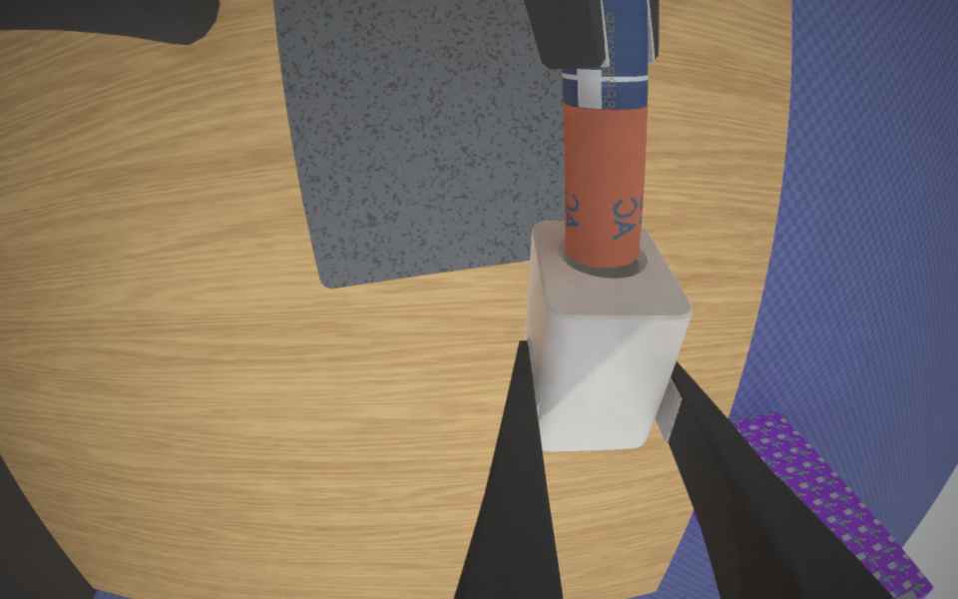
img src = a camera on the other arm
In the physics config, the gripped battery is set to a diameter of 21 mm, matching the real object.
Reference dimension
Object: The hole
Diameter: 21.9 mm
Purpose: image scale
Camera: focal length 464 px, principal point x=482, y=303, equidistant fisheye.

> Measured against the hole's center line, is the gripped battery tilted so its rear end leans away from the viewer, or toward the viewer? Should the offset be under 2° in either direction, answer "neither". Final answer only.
neither

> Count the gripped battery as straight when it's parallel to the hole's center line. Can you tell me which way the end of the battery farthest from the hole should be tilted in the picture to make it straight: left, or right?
Right
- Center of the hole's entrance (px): x=602, y=253
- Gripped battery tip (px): x=602, y=250
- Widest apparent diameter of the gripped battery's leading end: 74 px
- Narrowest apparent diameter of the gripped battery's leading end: 34 px
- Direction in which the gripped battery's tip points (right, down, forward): [0.08, 0.83, 0.55]
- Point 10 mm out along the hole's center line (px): x=607, y=221
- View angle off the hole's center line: 62°
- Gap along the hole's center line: 0.1 cm
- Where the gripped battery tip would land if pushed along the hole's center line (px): x=601, y=253
